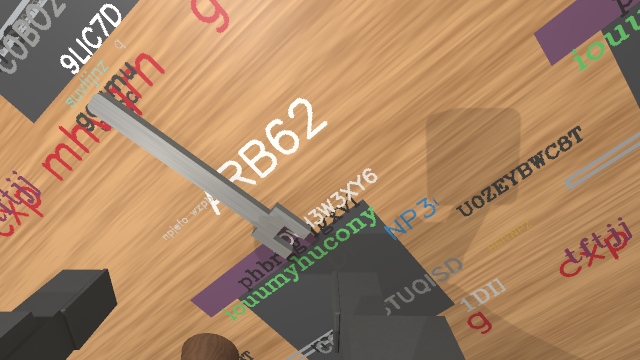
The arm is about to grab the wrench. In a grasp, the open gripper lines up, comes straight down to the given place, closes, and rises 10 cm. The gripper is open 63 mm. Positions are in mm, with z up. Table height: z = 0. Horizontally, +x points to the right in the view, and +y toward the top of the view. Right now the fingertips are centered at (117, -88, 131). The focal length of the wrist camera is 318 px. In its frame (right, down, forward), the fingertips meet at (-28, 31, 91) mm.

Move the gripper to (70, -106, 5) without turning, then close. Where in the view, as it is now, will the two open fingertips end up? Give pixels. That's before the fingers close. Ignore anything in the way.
(164, 184) and (257, 185)

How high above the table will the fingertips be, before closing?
5 mm

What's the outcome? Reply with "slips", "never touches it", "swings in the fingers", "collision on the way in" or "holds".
holds
